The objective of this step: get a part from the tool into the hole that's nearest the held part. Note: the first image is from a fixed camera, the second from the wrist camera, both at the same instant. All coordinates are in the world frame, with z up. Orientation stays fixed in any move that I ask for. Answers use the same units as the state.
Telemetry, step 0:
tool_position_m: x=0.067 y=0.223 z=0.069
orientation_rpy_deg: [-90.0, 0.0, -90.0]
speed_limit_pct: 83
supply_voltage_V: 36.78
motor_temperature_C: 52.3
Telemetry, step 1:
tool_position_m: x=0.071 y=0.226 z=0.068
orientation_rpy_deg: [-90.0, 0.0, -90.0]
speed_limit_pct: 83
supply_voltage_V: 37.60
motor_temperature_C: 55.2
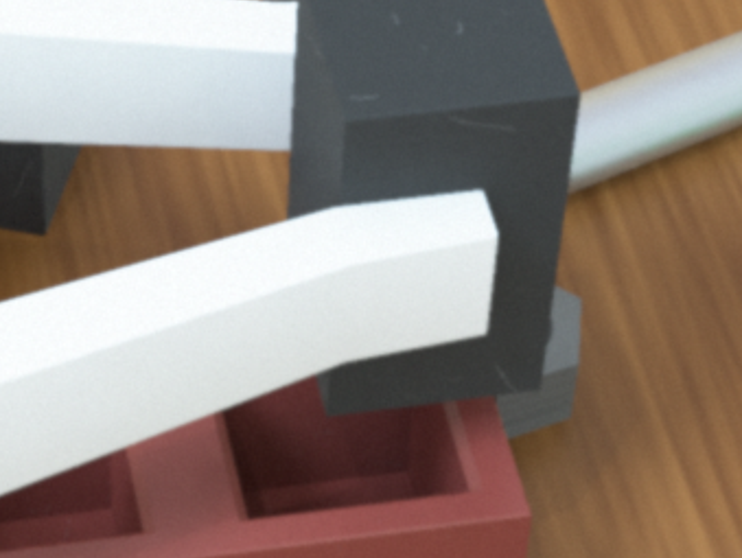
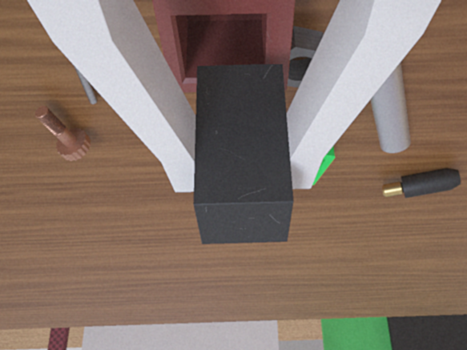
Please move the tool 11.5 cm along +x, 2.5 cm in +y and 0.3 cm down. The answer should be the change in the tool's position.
x=0.115 y=0.025 z=-0.003
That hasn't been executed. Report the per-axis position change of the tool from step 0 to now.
x=0.004 y=0.003 z=-0.001
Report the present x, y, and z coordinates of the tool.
x=0.071 y=0.226 z=0.068
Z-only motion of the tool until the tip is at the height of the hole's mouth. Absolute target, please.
x=0.071 y=0.226 z=0.057
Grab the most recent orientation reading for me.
[-90.0, 0.0, -90.0]
